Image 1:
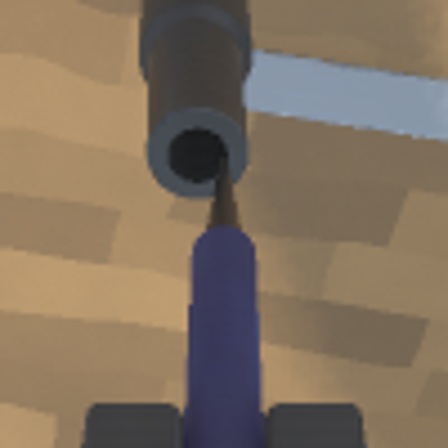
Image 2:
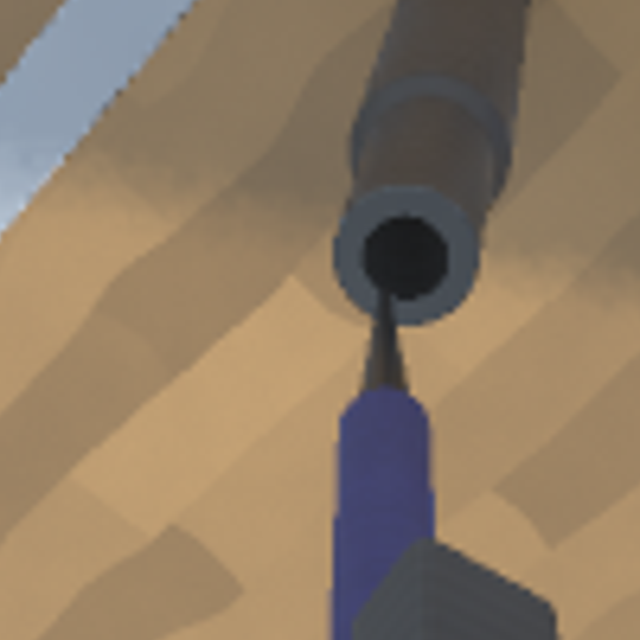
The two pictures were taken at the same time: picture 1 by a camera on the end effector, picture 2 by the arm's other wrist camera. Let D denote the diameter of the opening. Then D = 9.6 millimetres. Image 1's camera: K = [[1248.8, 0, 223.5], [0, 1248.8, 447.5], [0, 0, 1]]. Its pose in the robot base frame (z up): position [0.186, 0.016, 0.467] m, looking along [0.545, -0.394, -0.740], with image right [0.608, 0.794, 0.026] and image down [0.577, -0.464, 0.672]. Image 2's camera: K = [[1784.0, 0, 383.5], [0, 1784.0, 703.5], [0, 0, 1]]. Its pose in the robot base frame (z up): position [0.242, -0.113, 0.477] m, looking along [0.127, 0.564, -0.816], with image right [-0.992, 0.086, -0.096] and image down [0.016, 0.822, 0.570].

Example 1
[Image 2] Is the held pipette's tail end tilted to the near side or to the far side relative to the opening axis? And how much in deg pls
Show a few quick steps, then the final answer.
Tip at (384, 292)
50 mm back along its center line: (384, 530)
If it were straight, that would be at (329, 513)
The difference has a component of 4.4 px to the far side
At about 10.06 px/mm, that's 4.4 / 10.06 = 0.4 mm
Its tail end leans asin(0.4 / 50) = 0° that way
=> 0°
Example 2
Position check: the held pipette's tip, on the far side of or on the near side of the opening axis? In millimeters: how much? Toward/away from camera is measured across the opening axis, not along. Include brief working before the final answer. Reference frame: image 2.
Image 2: tip at (384, 292), opening at (405, 258)
Image 1: tip at (223, 159), opening at (197, 156)
Let g be the gap along the axis, d the offset away from image 2's camera, and s the offset to the right in image 2
s ≈ -1.3 mm
In image 2 it looks 4.1 mm out along the axis: 0.37 g + 0.93 d + 0.01 s = 4.1
In image 1 it looks 0.6 mm out along the axis: 0.49 g - 0.29 d - 0.82 s = 0.6
Solving: g = 1.3 mm, d = 3.9 mm
=> far side, 3.9 mm
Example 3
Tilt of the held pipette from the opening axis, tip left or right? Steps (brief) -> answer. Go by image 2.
Tip at (384, 292)
50 mm back along its center line: (384, 530)
If it were straight, that would be at (329, 513)
The difference has a component of 57.7 px right
At about 11.54 px/mm, that's 57.7 / 11.54 = 5.0 mm
Its tail end leans asin(5.0 / 50) = 6° that way, so its tip points left
=> left
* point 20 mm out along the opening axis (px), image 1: (199, 224)
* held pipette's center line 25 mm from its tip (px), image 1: (223, 233)
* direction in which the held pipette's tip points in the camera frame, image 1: [0.00, -0.60, 0.80]
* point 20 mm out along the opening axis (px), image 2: (388, 332)
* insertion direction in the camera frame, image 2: [0.10, -0.57, 0.82]
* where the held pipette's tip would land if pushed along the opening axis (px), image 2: (385, 288)
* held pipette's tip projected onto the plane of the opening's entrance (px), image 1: (223, 155)
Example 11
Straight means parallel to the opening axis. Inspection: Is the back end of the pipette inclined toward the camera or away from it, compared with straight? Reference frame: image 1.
The back end is inclined 6° toward the camera.
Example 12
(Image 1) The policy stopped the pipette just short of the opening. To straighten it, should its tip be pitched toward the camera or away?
Its tip should be pitched toward the camera.
